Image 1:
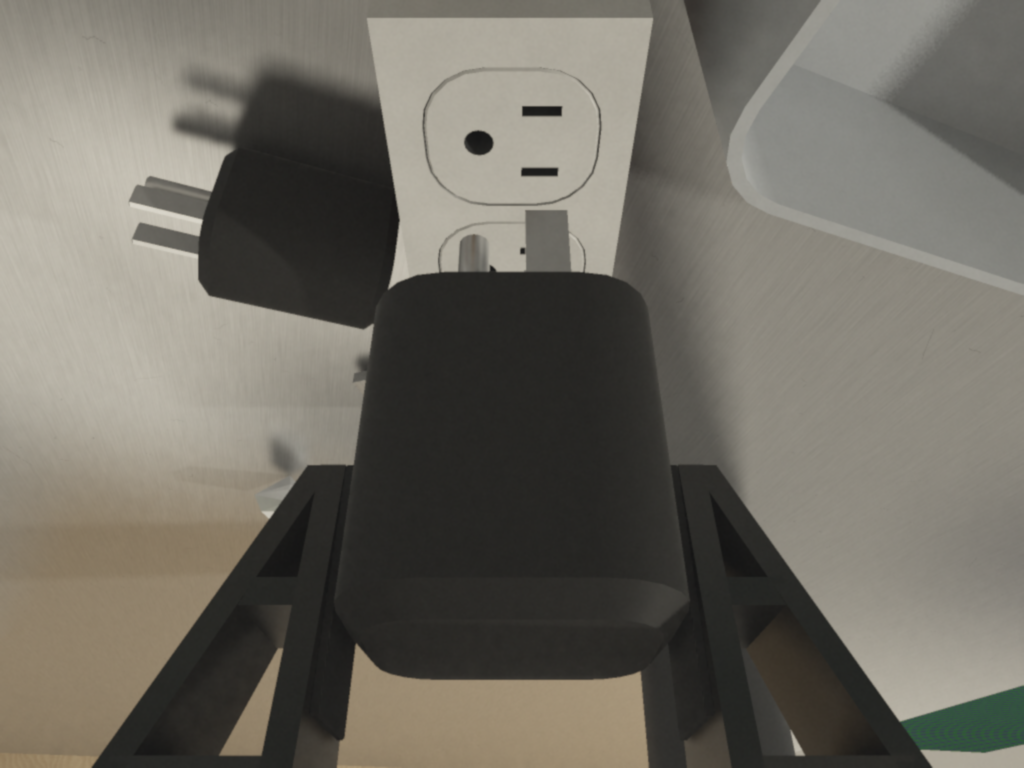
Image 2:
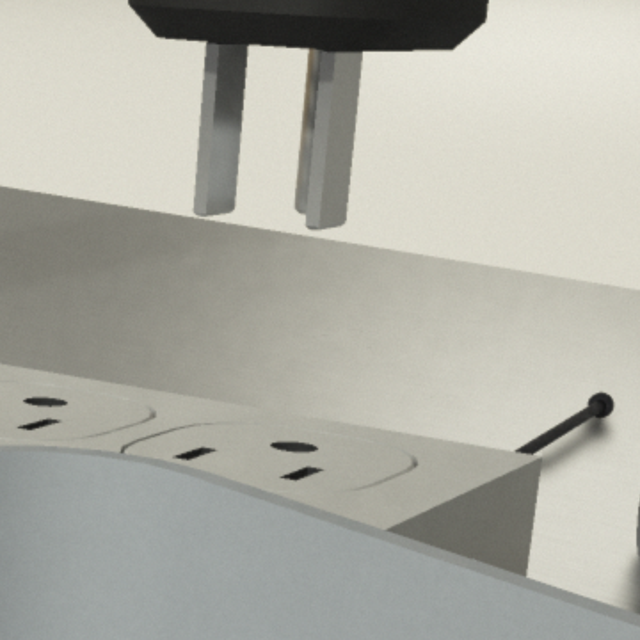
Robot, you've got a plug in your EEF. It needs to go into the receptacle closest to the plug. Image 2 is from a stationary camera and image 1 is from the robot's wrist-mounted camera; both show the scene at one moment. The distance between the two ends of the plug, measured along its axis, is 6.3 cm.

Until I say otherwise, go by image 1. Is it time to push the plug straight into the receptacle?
Yes. It's lined up and straight, so guide it straight in.
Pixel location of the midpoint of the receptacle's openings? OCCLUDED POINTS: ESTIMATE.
[511, 143]
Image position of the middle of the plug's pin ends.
[512, 243]
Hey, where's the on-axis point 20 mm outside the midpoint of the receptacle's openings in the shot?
[511, 220]
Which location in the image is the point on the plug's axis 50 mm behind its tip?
[512, 541]
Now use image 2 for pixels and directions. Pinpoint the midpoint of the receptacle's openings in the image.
[269, 455]
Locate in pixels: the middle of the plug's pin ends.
[291, 217]
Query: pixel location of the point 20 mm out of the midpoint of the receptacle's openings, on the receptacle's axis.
[286, 268]
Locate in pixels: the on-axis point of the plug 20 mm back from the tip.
[309, 16]
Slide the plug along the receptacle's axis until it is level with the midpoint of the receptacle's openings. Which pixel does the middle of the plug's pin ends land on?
[269, 455]
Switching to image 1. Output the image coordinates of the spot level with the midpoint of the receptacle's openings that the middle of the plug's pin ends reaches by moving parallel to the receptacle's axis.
[511, 143]
